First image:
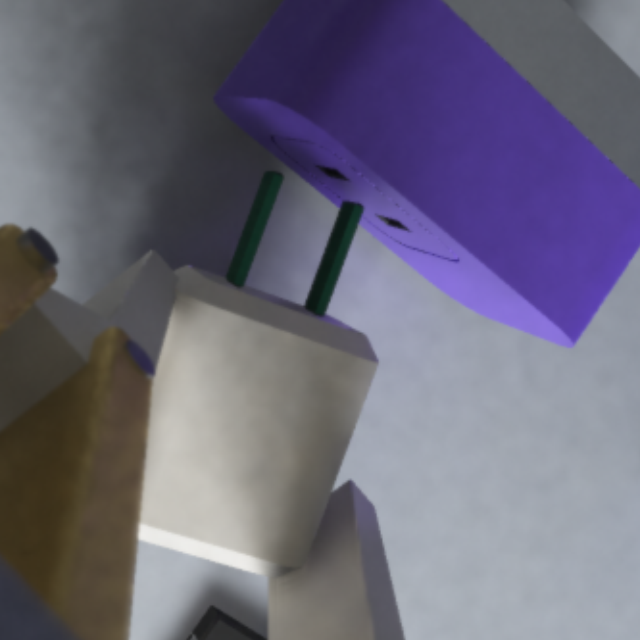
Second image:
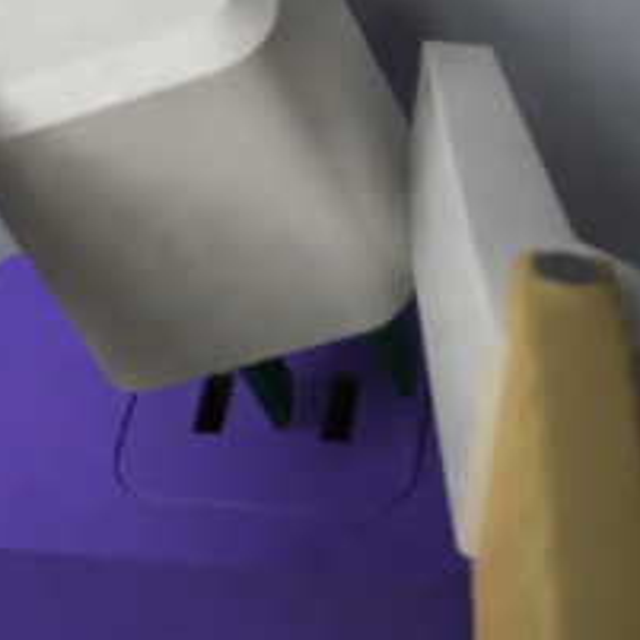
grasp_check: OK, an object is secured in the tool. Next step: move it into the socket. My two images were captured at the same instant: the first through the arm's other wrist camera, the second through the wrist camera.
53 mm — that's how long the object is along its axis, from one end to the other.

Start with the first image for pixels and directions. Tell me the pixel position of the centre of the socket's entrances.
[362, 198]
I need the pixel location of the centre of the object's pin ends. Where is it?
[315, 187]
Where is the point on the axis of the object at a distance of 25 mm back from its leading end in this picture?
[254, 349]
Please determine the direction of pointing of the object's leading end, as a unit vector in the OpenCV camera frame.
[0.35, -0.94, 0.01]
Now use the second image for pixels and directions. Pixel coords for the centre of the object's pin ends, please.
[347, 390]
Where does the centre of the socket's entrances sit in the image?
[277, 404]
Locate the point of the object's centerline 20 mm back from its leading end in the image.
[263, 247]
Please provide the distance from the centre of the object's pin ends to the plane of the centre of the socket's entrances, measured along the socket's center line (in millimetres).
3.4
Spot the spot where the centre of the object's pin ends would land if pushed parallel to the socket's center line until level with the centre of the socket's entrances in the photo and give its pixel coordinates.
[351, 413]
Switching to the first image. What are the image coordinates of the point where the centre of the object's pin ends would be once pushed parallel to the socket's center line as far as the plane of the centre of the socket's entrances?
[328, 168]
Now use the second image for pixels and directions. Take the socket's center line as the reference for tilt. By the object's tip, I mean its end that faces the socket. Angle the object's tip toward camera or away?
away
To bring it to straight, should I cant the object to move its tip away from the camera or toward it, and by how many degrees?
Tip away from the camera, 5°
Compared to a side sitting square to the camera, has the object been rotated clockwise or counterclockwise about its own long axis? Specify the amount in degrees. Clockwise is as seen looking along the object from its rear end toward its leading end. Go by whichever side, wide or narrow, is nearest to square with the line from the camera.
24 deg clockwise
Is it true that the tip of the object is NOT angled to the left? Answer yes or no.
yes
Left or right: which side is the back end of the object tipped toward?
Left
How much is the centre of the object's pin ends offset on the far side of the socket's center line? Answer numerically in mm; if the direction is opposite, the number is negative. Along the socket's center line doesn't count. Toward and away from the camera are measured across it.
-2.8
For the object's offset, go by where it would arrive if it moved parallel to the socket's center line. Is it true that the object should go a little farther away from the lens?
Yes
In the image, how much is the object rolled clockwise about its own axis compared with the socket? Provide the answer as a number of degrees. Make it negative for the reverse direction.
-9
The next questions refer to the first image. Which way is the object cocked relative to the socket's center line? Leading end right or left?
Left
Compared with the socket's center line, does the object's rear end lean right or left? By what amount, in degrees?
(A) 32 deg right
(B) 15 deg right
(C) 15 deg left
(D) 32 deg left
B
